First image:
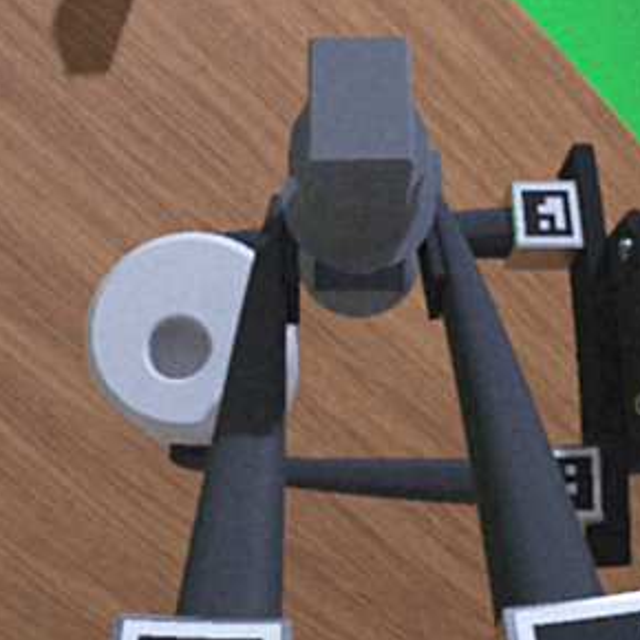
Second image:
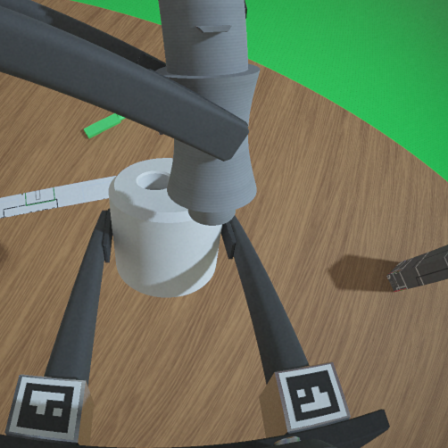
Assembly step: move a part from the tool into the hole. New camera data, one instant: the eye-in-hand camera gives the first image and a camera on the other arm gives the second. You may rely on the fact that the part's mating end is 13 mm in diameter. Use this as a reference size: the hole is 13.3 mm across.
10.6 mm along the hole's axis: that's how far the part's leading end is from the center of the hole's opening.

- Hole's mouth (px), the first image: (177, 347)
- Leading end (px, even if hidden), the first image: (358, 268)
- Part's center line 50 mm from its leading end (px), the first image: (359, 167)
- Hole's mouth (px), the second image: (155, 179)
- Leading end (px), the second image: (211, 212)
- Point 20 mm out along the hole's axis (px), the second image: (154, 130)
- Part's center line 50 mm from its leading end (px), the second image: (202, 17)
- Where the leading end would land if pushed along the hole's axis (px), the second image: (208, 241)
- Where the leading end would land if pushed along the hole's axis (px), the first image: (356, 285)

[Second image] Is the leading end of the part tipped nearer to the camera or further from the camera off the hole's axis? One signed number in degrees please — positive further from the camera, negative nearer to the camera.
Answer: -2

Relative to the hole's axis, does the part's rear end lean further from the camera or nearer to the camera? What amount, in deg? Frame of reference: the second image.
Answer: Further, 2°

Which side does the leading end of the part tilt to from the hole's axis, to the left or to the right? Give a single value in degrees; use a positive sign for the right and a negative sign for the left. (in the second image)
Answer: 4

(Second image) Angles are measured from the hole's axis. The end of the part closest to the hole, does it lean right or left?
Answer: It leans right.

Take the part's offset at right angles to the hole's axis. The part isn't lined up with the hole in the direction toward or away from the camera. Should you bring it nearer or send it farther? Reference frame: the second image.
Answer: Farther

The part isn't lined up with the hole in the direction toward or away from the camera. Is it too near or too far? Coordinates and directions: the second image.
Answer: Too near
